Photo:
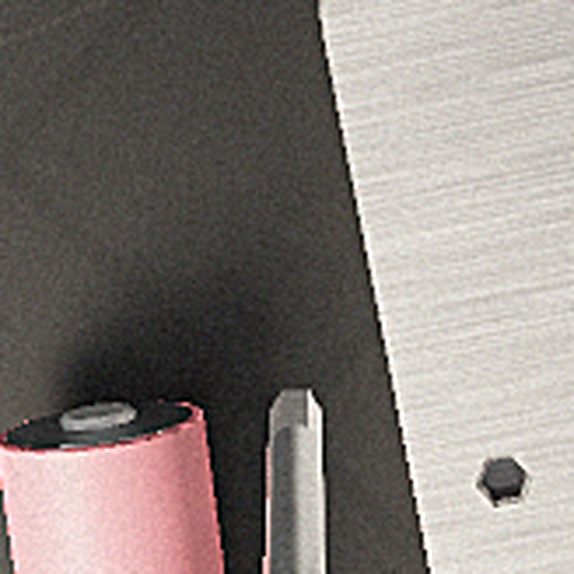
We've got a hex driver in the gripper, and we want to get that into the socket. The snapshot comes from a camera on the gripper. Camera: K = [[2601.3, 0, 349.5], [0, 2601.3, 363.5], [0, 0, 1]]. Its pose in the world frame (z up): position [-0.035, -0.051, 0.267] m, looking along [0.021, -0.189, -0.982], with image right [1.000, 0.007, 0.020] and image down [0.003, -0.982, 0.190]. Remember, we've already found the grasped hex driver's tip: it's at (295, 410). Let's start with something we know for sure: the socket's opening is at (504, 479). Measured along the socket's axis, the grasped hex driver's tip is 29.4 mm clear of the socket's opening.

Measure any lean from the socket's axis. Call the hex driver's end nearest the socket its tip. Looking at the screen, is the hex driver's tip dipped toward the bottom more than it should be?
No

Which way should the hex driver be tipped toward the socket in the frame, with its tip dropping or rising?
dropping

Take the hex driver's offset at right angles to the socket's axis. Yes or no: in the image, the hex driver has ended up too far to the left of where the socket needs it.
Yes

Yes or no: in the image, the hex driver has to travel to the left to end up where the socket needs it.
No

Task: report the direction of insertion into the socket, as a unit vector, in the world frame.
[0.00, 0.00, -1.00]

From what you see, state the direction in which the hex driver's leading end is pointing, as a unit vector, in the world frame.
[0.00, 0.12, -0.99]

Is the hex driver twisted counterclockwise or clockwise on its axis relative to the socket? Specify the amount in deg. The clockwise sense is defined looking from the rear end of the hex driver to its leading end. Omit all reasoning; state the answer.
12 degrees clockwise

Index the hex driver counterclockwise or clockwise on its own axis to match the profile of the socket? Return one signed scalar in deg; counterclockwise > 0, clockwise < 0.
12

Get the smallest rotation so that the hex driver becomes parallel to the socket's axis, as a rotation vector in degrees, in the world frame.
[-7, 0, 0]

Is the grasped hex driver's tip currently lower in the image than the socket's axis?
No

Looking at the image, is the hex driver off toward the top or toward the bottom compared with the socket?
It's off toward the top of the image.
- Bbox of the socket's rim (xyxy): [482, 458, 527, 501]
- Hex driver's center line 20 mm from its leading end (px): (295, 495)
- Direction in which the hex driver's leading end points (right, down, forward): [-0.02, -0.30, 0.95]
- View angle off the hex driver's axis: 19 degrees
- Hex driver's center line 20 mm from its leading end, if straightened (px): (295, 465)
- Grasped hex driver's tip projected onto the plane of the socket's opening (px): (295, 345)
